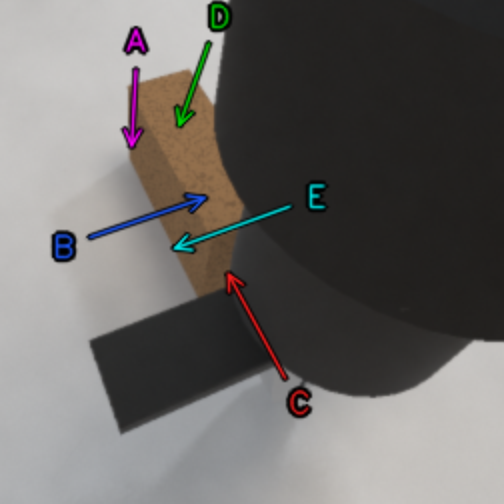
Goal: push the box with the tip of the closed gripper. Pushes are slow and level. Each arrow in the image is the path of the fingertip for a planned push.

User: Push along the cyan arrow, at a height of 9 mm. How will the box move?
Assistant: It slides, and turns clockwise by about 55° (seen from above).
